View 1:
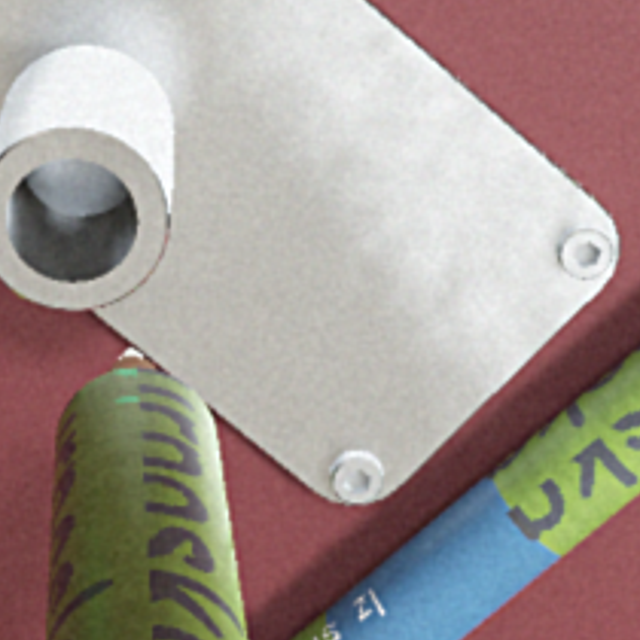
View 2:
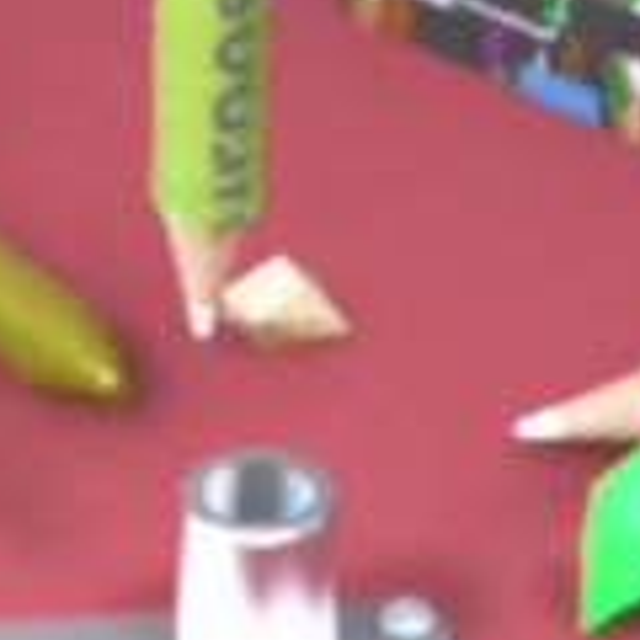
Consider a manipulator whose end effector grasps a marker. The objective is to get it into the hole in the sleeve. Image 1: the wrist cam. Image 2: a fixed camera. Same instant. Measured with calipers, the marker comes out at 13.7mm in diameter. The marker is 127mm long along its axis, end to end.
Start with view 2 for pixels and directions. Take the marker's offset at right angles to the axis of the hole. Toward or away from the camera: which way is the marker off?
Toward the camera
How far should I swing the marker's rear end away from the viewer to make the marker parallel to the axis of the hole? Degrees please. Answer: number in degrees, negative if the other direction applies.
5
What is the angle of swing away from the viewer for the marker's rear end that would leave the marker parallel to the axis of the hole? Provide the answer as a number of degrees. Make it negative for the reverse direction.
5
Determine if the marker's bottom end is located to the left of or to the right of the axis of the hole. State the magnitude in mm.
Left, 7.5 mm
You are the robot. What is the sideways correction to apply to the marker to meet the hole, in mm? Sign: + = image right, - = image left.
+7.5 mm
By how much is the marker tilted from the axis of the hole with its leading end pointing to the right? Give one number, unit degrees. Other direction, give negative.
-1
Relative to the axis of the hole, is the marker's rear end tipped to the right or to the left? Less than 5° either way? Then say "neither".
neither
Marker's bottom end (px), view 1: [131, 355]
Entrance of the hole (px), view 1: [71, 221]
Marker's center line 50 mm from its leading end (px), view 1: [143, 586]
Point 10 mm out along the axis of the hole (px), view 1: [66, 254]
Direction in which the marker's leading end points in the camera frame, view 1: [-0.02, -0.24, 0.97]
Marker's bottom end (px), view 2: [202, 332]
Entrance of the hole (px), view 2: [258, 492]
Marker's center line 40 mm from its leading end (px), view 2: [209, 82]
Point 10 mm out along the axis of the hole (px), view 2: [258, 432]
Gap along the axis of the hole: 27.9 mm
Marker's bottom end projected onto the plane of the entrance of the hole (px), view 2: [202, 504]
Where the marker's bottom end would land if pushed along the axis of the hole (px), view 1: [138, 252]
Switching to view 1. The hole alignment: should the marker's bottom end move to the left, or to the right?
Left
